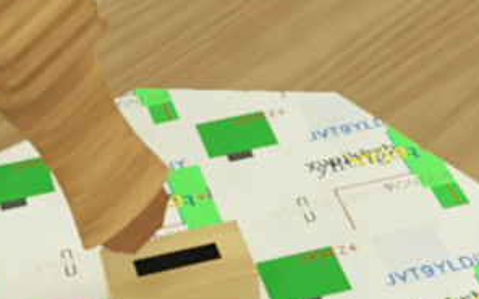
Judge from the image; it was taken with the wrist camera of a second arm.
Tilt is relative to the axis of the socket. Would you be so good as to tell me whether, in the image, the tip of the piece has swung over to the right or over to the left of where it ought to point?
It has swung 17° over to the right.
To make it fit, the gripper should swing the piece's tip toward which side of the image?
Left
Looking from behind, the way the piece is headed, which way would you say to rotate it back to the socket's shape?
Clockwise.
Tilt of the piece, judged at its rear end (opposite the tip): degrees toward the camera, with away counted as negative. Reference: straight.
2°
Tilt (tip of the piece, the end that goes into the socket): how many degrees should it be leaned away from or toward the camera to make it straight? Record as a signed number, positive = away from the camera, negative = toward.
-2°
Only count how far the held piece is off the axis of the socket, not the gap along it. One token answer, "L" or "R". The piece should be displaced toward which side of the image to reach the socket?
R
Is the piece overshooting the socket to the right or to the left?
left
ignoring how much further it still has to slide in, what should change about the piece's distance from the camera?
make it closer
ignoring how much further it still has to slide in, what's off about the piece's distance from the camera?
it's too far
